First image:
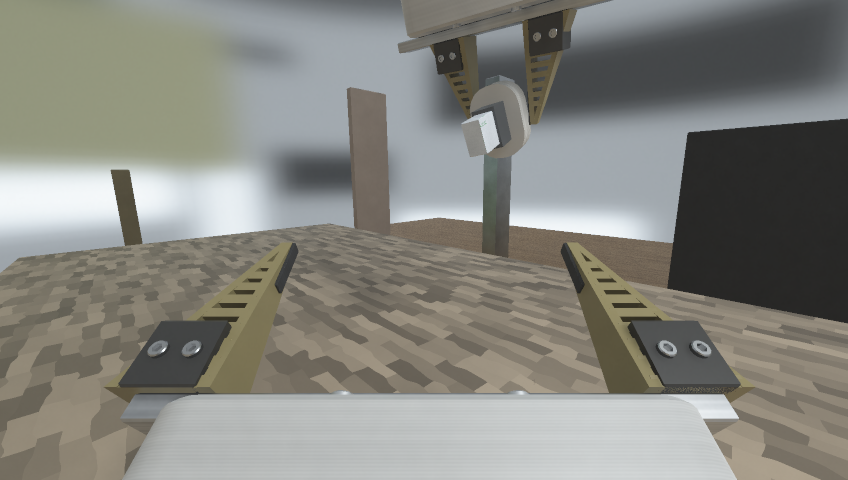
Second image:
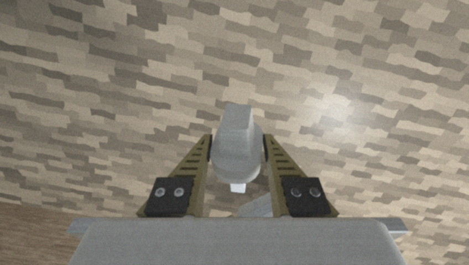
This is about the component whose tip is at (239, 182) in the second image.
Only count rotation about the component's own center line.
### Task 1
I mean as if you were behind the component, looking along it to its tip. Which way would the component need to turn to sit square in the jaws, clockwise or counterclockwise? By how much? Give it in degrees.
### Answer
8 degrees counterclockwise

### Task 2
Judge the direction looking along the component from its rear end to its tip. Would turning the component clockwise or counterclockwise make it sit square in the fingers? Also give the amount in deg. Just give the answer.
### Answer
8 degrees counterclockwise

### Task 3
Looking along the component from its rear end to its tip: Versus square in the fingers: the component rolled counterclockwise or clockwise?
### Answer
clockwise

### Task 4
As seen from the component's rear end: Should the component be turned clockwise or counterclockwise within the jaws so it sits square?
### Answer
counterclockwise

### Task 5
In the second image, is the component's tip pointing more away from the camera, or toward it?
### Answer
away
